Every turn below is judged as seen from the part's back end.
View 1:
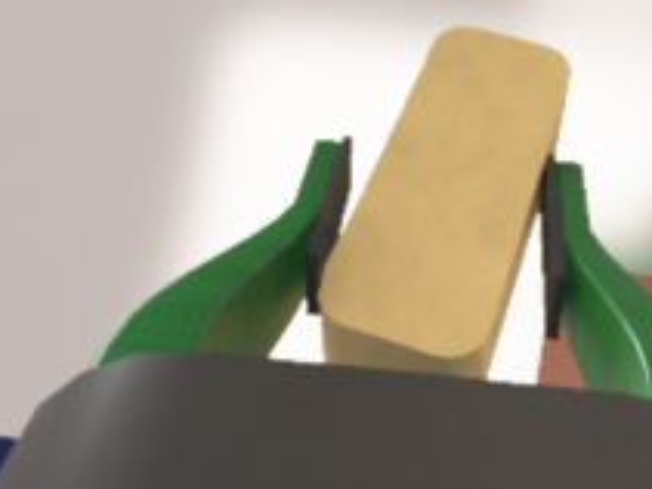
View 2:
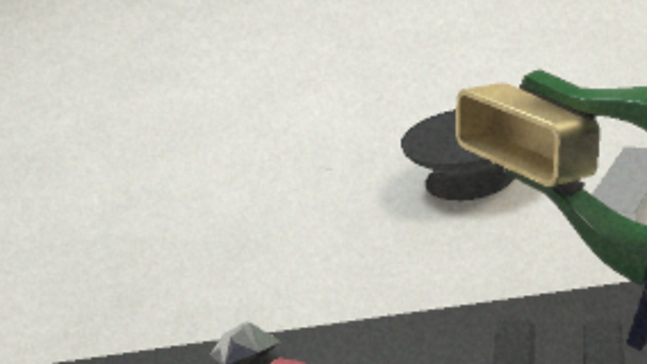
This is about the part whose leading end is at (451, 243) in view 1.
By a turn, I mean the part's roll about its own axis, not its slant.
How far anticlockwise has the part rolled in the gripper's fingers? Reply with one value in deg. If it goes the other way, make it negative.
-13
